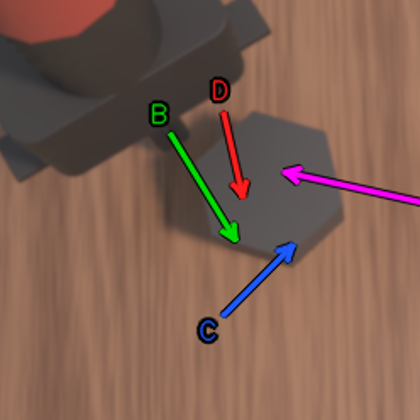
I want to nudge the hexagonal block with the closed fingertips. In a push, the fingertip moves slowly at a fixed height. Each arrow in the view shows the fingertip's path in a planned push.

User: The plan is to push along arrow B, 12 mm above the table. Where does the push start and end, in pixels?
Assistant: From (170, 134) to (235, 239)

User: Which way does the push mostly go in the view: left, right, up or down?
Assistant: down

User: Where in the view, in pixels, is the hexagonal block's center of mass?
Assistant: (273, 191)

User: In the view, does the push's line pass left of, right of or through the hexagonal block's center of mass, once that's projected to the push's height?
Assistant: Left of it

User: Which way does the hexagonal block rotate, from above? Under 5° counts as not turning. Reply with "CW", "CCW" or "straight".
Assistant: CCW
